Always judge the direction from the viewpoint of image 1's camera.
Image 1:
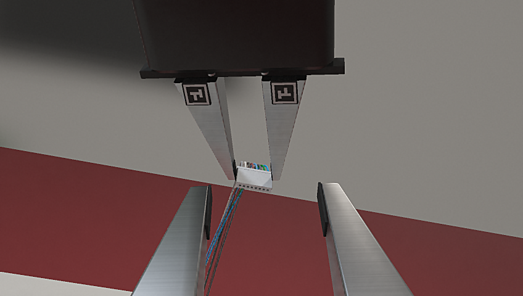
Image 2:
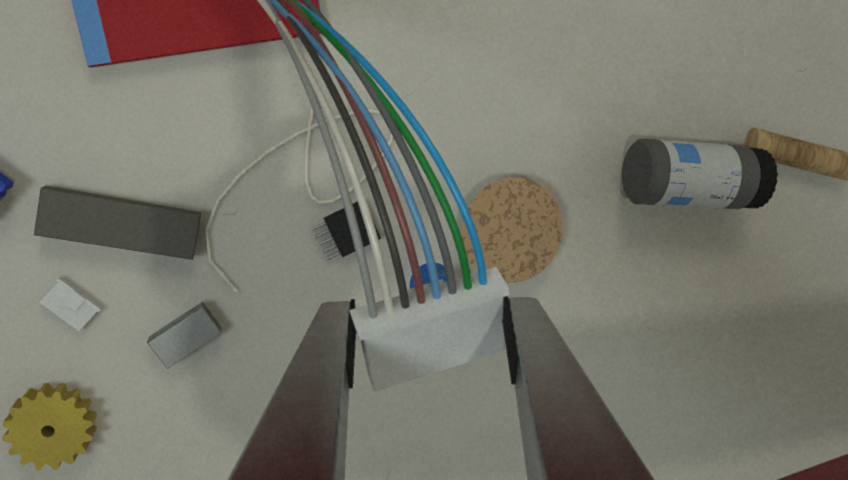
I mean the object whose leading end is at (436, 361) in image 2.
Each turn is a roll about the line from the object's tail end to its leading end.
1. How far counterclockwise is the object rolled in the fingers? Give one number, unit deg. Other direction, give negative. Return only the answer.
-17
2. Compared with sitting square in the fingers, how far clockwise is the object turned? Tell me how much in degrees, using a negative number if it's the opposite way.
17
